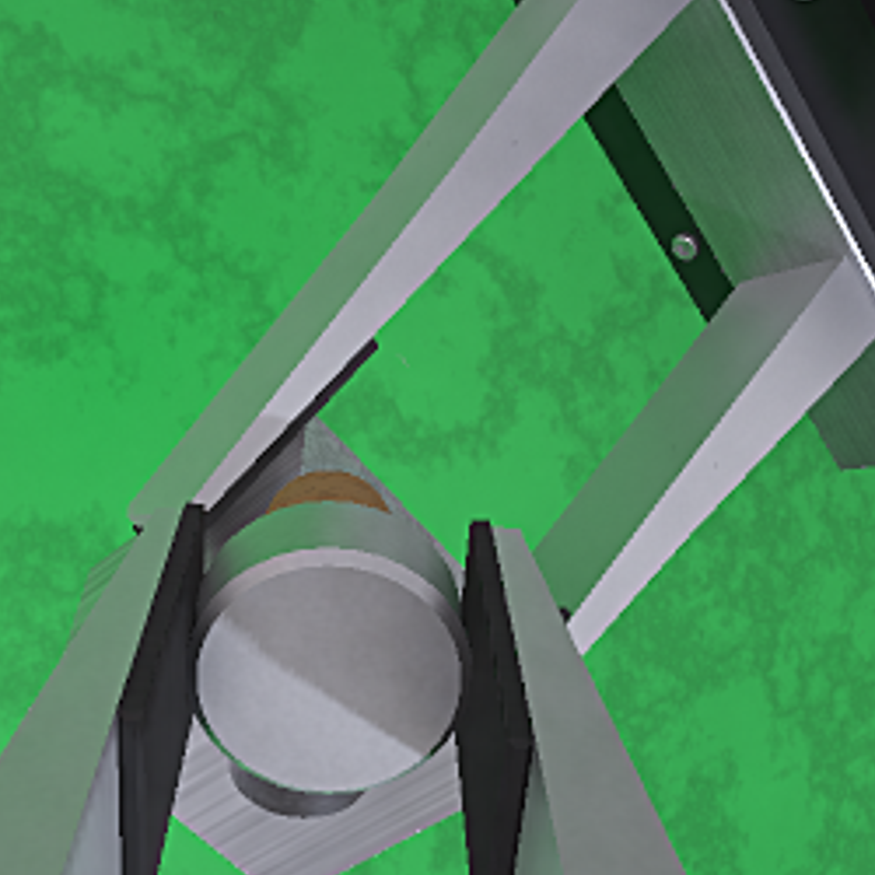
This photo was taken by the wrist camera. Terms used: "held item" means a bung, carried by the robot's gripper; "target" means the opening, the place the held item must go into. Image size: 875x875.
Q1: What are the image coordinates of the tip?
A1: (327, 528)
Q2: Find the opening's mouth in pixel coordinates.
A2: (300, 767)
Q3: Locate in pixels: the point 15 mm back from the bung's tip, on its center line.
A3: (327, 599)
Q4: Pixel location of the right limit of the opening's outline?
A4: (372, 773)
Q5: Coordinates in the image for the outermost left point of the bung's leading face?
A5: (264, 525)
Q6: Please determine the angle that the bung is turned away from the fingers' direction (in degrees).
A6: 2
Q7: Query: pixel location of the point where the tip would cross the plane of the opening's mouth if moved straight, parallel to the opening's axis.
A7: (328, 517)
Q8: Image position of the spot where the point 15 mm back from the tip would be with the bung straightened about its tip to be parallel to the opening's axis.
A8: (321, 622)
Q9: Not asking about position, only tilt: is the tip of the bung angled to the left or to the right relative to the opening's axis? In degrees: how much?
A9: 2° left
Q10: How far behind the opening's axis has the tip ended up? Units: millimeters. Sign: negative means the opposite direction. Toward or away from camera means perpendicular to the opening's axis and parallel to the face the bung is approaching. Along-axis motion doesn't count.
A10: -35
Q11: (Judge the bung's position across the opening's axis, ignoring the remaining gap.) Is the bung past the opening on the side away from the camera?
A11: No
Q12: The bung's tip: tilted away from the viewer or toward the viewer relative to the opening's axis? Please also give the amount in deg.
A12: 9° away
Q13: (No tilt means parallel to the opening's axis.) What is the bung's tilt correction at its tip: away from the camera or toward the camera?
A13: The tip needs 9° toward the camera.
